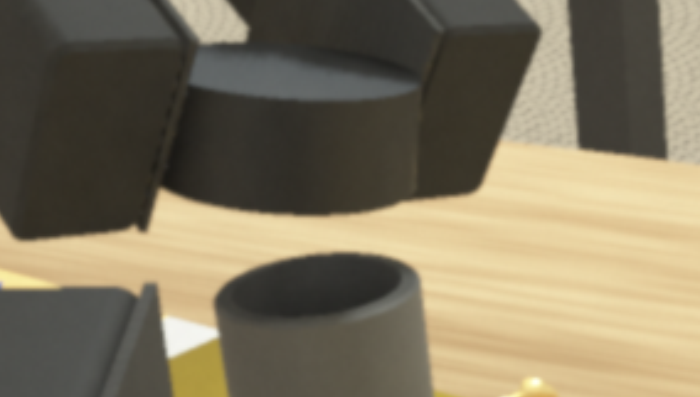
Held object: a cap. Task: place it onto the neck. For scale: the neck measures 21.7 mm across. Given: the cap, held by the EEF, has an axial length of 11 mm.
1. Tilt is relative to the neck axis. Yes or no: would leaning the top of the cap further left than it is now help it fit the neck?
yes
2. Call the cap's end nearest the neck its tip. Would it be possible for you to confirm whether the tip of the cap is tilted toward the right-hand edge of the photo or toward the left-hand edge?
It is tilted toward the left-hand edge.
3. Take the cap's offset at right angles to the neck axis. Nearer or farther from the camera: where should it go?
farther
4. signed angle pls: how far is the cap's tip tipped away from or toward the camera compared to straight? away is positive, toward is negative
-2°
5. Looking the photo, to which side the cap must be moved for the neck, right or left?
Right
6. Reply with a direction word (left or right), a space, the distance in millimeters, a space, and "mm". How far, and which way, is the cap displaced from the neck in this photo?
left 2 mm
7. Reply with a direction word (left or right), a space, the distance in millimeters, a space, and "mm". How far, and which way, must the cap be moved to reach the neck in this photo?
right 2 mm
